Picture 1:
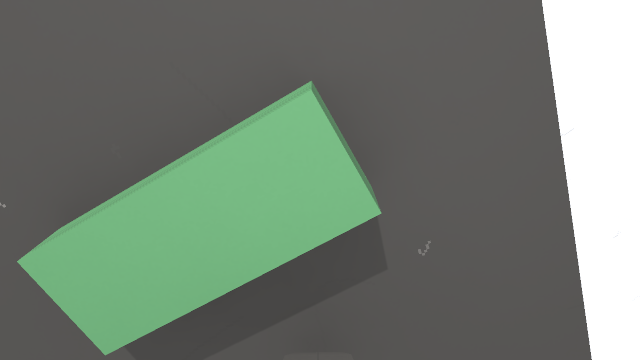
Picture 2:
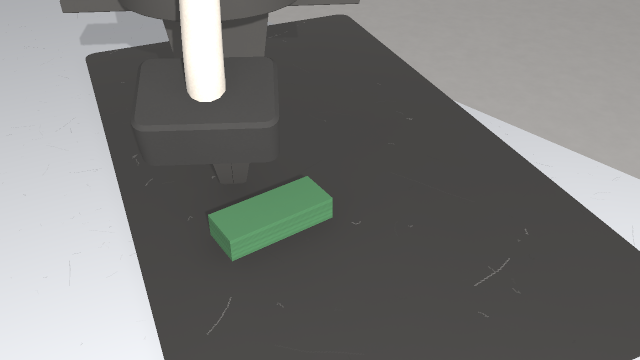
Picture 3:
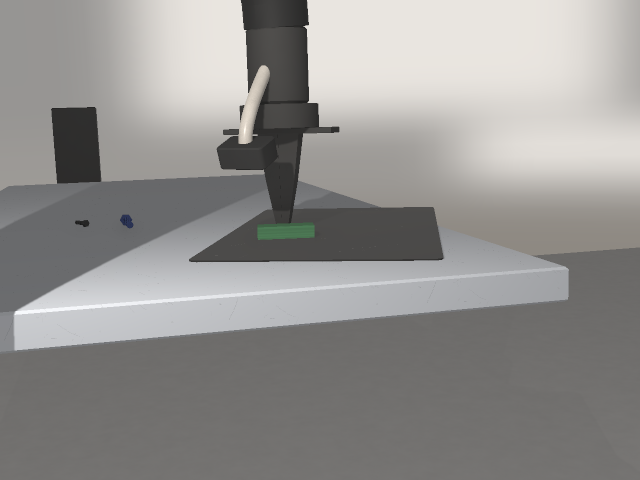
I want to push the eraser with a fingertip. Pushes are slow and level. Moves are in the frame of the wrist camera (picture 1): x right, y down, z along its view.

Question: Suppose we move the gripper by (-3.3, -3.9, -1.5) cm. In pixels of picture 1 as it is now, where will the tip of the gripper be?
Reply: (132, 177)

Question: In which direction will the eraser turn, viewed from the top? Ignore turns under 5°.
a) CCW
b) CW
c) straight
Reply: b
